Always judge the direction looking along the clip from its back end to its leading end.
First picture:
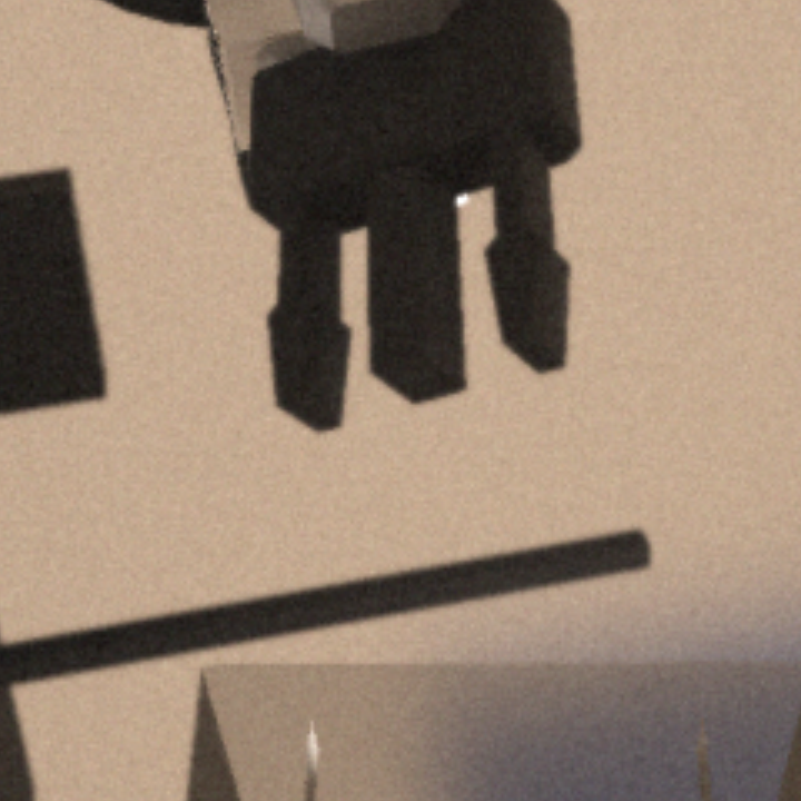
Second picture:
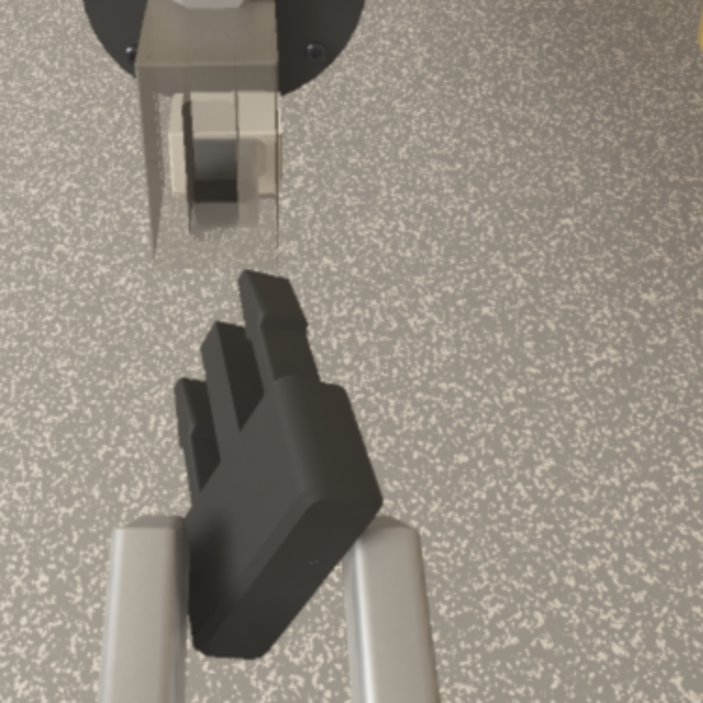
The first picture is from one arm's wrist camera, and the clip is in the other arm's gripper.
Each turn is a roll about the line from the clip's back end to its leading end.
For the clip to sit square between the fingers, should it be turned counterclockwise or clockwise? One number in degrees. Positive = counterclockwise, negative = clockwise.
27
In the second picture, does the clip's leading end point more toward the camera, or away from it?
Away
